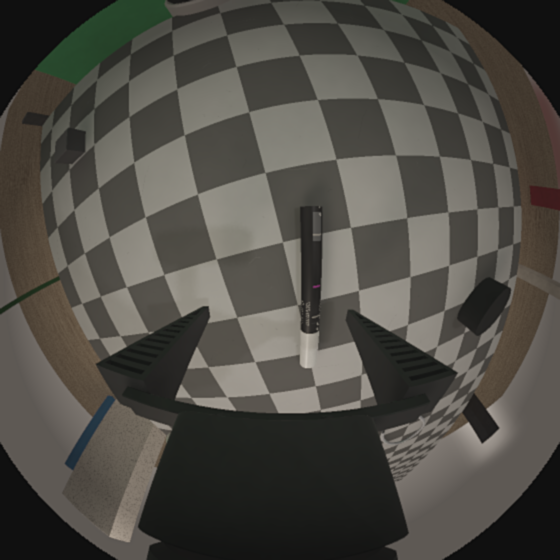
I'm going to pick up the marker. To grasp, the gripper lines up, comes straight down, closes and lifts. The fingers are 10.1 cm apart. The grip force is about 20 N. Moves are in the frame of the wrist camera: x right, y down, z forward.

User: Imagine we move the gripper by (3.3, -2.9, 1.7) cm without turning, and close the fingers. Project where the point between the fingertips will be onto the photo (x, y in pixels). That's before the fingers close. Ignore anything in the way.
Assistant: (319, 275)

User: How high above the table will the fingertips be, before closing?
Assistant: 0.2 cm

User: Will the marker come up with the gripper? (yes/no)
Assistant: yes

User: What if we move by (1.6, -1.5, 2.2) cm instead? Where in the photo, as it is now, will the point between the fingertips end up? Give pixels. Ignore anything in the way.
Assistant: (298, 291)
